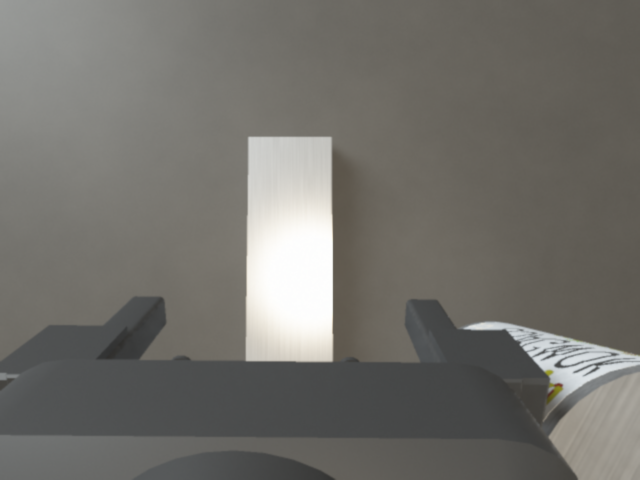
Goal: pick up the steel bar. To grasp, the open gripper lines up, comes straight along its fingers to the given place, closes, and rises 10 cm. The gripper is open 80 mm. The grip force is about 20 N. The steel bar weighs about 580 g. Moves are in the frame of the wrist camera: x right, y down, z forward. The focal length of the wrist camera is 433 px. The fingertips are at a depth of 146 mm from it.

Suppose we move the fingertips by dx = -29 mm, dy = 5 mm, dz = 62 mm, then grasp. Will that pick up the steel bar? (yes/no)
no

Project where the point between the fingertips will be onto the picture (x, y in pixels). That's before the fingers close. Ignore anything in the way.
(236, 299)

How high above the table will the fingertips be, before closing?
6 mm
